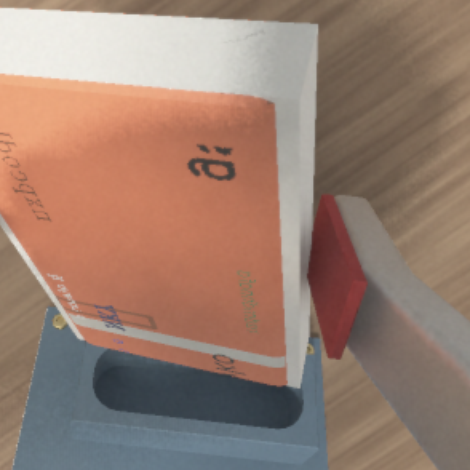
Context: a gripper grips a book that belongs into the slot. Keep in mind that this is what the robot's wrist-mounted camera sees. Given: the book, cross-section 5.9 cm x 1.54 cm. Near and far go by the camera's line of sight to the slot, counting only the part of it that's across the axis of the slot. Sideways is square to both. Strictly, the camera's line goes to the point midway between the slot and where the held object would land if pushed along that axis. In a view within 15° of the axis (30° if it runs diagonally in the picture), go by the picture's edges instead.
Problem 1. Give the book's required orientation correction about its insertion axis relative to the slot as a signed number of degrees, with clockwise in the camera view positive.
-12°

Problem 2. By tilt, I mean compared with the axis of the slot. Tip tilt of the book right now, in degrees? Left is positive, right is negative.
-15°

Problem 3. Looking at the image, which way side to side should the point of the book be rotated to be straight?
Left

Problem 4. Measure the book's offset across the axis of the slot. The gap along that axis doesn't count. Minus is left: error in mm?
-7.3 mm

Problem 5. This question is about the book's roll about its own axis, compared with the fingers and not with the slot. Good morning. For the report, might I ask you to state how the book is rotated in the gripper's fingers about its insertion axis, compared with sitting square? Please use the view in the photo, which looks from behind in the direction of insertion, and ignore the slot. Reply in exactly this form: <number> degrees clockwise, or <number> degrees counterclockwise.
12 degrees clockwise

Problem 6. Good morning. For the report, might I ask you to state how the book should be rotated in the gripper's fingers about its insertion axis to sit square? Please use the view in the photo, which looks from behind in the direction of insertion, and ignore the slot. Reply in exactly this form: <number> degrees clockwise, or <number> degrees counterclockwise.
12 degrees counterclockwise

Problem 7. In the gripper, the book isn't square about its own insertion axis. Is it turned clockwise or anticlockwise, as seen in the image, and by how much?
clockwise, 12°
